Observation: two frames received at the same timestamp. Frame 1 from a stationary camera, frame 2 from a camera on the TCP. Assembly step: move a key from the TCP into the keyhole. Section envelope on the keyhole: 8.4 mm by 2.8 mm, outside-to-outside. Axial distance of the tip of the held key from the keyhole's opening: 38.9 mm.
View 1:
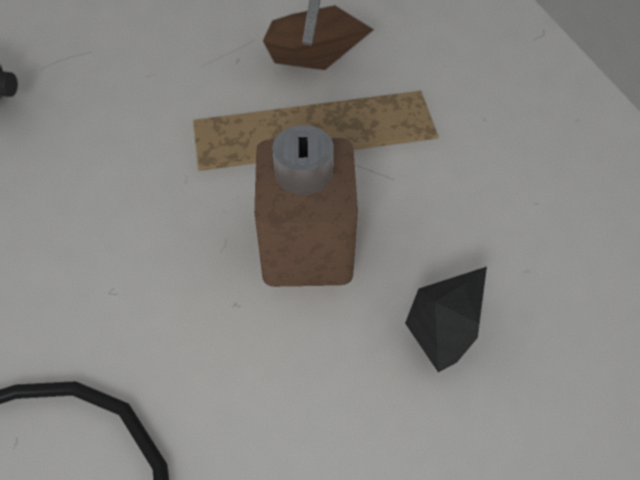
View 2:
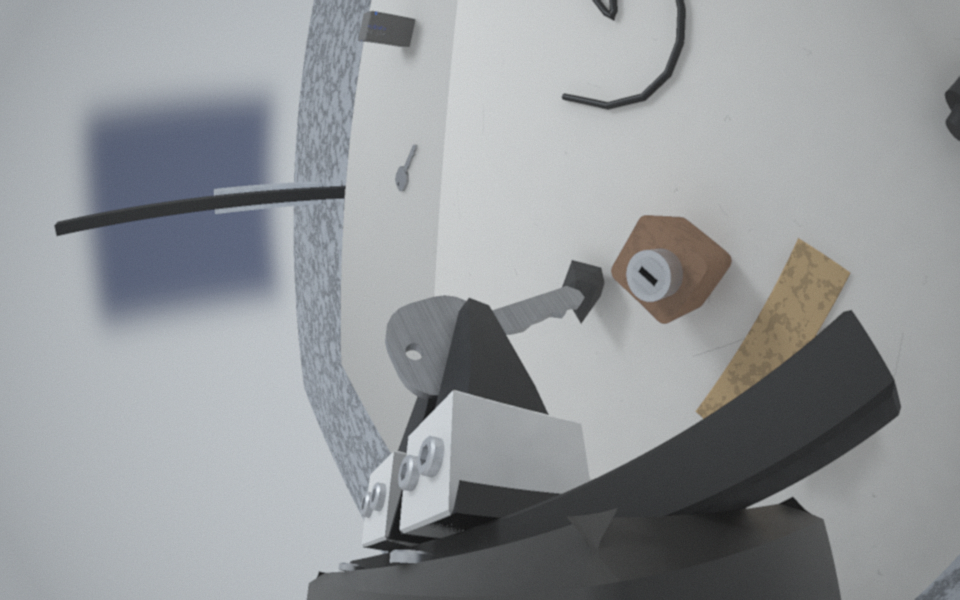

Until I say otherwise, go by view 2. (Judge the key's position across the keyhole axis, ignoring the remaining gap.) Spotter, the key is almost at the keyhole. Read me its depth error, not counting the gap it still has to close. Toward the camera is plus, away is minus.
-1.4 mm
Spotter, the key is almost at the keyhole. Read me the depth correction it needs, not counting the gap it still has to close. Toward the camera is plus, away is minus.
+1.4 mm
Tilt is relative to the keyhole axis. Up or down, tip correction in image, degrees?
Down 5°
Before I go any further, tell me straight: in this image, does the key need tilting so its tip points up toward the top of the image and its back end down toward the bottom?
No
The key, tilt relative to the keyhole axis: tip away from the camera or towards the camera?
Towards
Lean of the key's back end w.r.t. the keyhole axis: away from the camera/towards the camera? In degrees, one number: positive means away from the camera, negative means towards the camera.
7
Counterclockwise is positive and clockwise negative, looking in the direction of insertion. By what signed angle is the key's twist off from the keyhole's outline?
-10°
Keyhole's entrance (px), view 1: [303, 147]
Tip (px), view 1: [307, 41]
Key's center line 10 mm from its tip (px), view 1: [313, 9]
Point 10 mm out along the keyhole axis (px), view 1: [302, 123]
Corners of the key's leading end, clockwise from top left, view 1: [304, 38], [312, 40], [311, 45], [302, 43]
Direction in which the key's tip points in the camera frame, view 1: [-0.15, 0.56, 0.81]
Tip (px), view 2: [580, 296]
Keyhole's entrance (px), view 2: [648, 276]
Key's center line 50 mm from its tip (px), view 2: [414, 354]
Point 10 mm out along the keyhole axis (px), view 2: [634, 279]
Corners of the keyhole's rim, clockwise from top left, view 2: [641, 265], [658, 280], [654, 286], [637, 271]
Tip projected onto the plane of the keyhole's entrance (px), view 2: [645, 280]
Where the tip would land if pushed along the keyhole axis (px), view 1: [309, 146]
